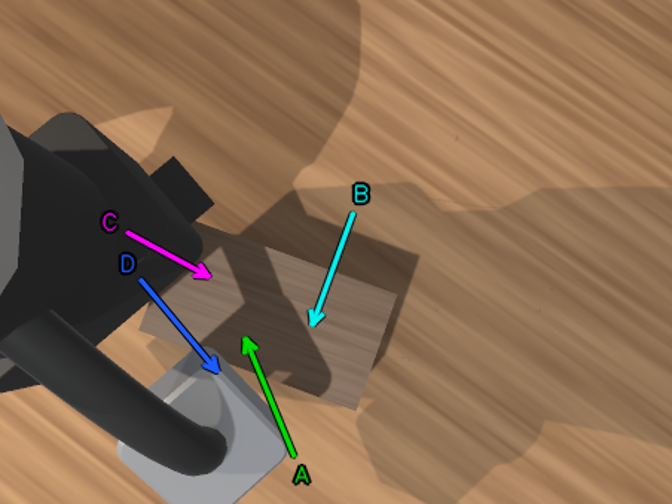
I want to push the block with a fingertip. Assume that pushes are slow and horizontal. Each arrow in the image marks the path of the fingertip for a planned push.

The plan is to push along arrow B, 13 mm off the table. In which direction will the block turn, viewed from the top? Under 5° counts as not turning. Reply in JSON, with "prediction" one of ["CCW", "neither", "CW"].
{"prediction": "CW"}

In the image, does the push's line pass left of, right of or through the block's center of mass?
Right of it

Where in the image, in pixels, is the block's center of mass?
(274, 313)

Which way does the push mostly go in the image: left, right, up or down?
down

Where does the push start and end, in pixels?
From (353, 213) to (312, 323)
